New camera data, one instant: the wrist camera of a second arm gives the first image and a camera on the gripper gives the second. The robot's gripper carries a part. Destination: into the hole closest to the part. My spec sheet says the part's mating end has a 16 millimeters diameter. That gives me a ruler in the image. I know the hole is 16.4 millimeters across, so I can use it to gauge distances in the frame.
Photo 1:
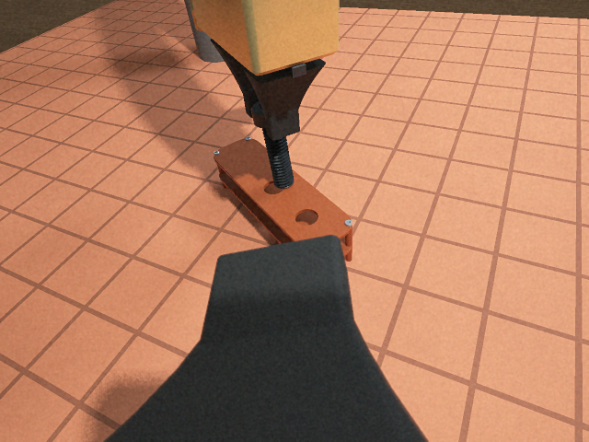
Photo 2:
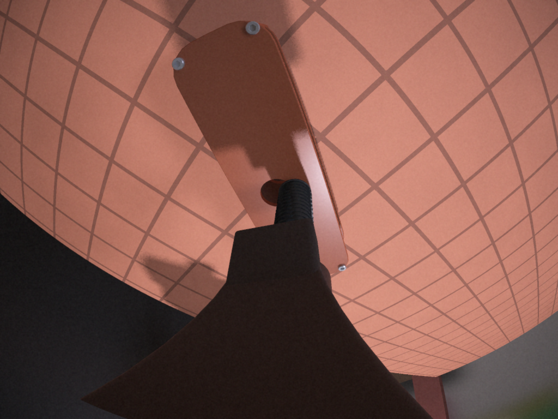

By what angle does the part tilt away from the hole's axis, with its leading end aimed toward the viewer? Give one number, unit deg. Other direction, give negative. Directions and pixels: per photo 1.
5
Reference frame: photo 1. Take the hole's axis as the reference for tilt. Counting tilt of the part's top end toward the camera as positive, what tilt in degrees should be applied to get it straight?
5°
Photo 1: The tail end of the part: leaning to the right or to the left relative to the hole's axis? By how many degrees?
2° left
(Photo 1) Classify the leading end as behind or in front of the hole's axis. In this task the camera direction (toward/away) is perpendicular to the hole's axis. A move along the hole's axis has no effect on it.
Behind
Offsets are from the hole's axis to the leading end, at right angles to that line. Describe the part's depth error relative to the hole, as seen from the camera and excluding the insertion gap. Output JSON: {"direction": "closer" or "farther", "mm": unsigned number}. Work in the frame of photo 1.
{"direction": "farther", "mm": 2.1}
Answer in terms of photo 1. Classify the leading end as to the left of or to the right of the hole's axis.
Right
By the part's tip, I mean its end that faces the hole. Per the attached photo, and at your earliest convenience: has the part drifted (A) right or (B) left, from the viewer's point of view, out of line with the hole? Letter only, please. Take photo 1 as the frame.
A
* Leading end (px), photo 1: (284, 183)
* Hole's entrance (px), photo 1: (274, 187)
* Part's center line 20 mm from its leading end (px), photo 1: (279, 160)
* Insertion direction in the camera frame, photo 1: [0.10, 0.71, 0.70]
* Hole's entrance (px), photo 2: (277, 193)
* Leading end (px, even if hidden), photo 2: (295, 192)
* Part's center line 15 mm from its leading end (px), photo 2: (294, 210)
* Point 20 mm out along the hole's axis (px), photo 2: (274, 221)
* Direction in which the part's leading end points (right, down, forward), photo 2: [0.06, -0.56, 0.83]
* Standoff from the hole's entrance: 0.8 mm
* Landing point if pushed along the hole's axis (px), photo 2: (295, 191)
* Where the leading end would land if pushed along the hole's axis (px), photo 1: (284, 183)
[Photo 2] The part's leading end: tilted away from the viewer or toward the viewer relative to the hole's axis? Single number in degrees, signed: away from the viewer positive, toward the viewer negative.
5
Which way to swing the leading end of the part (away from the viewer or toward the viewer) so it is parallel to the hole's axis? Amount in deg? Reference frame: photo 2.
5° toward
